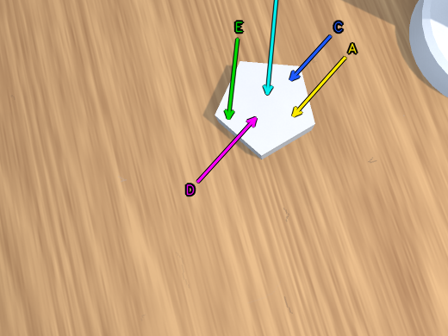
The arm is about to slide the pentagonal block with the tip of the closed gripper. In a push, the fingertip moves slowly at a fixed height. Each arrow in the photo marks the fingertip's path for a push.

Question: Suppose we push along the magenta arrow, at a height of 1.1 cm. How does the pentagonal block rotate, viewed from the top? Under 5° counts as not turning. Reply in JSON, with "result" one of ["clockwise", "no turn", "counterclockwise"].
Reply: {"result": "no turn"}
